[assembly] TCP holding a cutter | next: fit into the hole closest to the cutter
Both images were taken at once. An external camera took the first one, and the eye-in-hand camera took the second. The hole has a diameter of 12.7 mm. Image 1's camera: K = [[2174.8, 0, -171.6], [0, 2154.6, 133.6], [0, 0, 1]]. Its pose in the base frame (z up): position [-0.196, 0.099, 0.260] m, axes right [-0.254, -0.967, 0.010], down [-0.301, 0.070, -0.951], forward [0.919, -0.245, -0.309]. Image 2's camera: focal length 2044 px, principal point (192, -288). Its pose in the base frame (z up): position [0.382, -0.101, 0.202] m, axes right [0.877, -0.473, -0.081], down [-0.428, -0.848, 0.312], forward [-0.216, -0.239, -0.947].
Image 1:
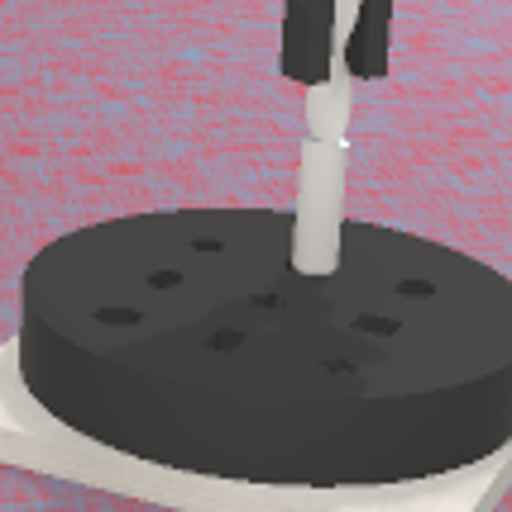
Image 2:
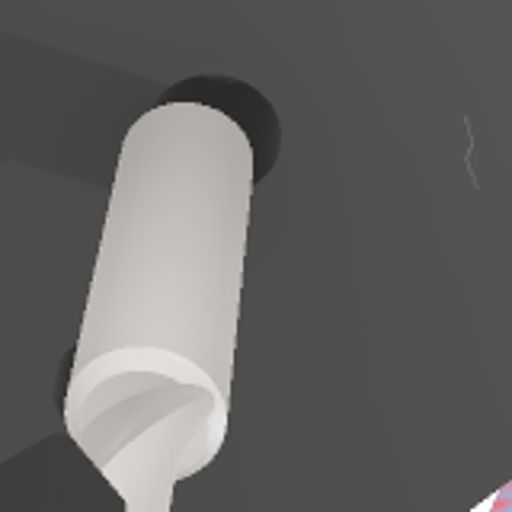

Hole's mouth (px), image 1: (307, 266)
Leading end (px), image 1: (314, 269)
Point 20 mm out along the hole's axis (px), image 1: (312, 200)
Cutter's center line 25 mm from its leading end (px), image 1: (321, 186)
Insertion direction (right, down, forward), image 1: [-0.01, 0.95, 0.31]
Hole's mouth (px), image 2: (213, 135)
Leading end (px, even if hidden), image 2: (188, 154)
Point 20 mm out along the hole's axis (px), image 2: (196, 256)
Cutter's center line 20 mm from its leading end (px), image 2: (168, 277)
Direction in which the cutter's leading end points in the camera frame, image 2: [0.08, -0.31, 0.95]
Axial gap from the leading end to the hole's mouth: 0 mm
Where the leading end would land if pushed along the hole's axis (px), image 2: (188, 153)
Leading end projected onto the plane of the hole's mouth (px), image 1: (314, 269)

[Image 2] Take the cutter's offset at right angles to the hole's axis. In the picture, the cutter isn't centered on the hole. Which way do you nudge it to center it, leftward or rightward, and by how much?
Rightward, 2 mm

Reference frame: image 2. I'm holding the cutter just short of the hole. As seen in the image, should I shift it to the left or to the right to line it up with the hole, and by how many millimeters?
To the right, 2 mm

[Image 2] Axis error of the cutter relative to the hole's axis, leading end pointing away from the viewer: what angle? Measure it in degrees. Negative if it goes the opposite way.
0

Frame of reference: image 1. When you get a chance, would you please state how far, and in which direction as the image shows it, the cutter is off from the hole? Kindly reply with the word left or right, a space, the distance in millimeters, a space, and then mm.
right 2 mm

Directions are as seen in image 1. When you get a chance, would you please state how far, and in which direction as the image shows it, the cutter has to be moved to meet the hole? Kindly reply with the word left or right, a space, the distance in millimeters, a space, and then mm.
left 2 mm
